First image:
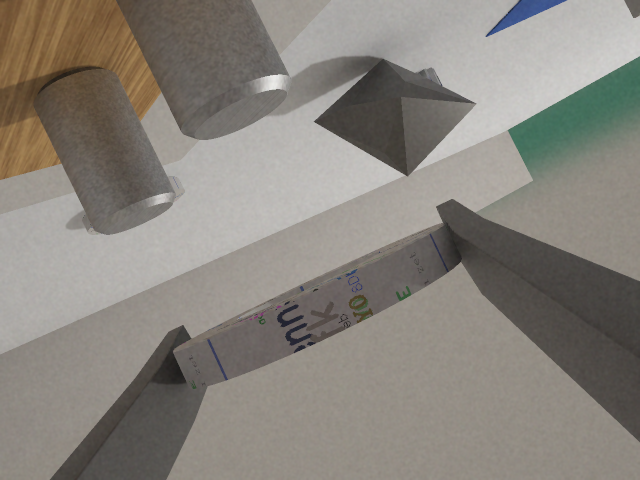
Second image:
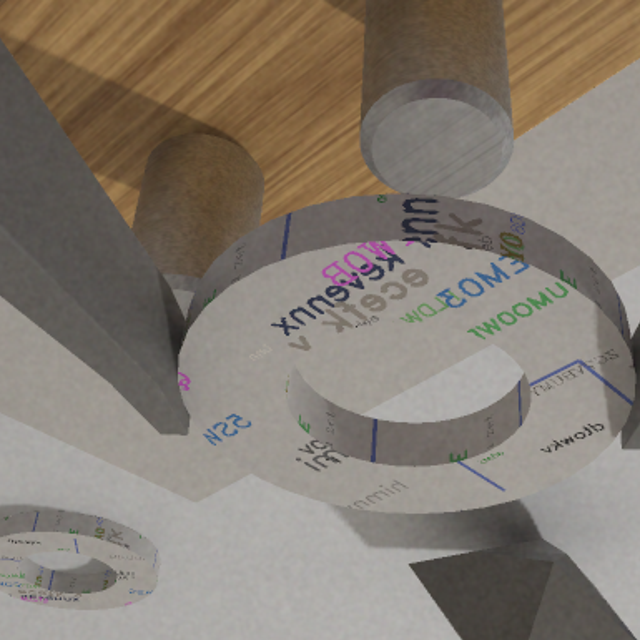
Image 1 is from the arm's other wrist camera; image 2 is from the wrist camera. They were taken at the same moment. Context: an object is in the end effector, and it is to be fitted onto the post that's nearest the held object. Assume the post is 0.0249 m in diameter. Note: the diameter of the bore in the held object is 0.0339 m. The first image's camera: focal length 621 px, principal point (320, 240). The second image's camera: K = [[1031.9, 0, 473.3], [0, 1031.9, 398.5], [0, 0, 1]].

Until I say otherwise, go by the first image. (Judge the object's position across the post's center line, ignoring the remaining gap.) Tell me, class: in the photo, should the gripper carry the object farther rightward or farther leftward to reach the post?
It should carry it farther rightward.
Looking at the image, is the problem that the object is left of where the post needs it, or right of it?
It's left of it.
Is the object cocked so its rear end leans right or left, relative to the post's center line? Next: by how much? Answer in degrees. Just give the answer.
Left, 1.4 deg
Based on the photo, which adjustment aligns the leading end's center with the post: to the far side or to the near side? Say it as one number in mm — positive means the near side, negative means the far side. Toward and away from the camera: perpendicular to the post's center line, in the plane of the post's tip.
6
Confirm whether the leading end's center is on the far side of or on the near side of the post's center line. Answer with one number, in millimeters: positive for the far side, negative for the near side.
6
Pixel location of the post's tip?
(241, 115)
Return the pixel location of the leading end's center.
(309, 284)
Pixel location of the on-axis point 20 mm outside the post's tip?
(284, 202)
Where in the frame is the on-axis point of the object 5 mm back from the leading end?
(319, 306)
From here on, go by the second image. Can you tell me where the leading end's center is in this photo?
(410, 355)
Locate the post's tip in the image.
(437, 151)
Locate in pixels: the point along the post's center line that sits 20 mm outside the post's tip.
(438, 241)
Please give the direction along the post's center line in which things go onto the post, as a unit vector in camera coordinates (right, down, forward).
[-0.03, -0.81, 0.58]
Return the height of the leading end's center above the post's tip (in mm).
37 mm
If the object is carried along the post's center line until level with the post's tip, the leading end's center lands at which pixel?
(411, 176)
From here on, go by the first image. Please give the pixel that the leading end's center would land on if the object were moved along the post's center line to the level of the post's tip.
(231, 128)
